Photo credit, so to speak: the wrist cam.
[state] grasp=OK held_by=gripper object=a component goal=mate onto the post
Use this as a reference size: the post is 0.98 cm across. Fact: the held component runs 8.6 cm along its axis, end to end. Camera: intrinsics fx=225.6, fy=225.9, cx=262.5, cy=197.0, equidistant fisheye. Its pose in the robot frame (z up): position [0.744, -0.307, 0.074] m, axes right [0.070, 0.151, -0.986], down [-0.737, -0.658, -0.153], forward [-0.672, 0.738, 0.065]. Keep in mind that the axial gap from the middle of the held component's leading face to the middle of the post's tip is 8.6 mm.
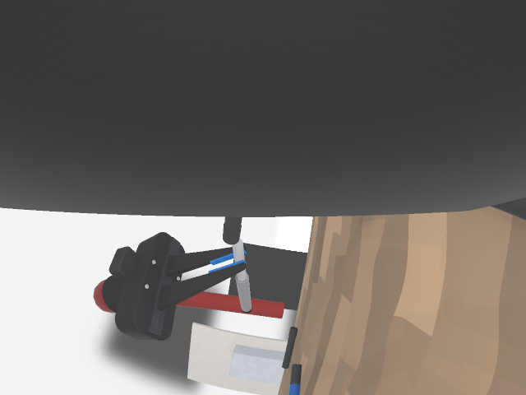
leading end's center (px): (231, 238)
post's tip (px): (237, 242)
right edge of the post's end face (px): (242, 241)
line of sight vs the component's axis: 37.1°
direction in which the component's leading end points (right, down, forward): [-0.18, 0.73, 0.66]
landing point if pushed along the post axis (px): (232, 244)
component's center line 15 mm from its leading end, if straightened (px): (229, 226)
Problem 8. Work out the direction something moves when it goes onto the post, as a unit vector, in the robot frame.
[-1.00, 0.00, -0.06]
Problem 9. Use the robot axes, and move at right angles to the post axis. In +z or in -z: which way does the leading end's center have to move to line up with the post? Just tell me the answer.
-z
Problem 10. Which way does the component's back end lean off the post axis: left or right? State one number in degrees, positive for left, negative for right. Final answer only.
-9.4
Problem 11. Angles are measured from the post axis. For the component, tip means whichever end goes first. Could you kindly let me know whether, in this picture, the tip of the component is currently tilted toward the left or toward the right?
The tip is tilted toward the left.
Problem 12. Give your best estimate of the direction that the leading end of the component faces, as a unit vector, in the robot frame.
[-0.99, -0.02, 0.11]
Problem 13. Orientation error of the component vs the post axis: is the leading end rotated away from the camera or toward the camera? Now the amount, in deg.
2.2° away
